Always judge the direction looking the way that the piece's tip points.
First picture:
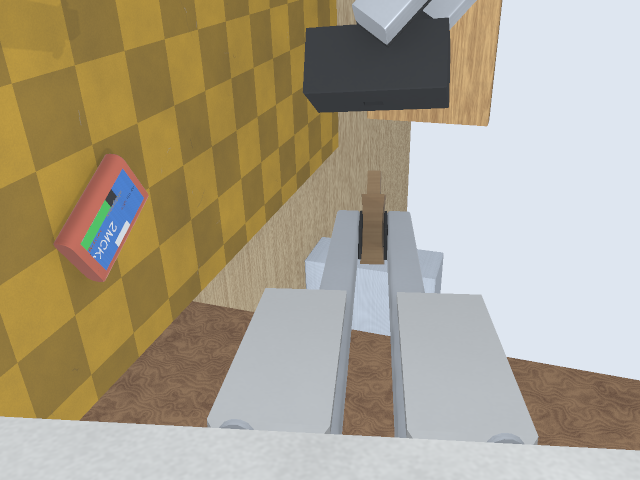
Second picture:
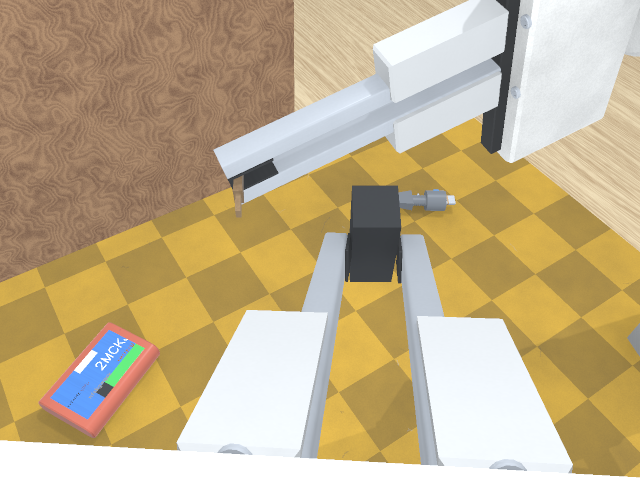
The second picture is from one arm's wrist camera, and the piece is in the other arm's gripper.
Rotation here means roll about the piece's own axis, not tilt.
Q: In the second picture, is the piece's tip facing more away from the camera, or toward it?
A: toward
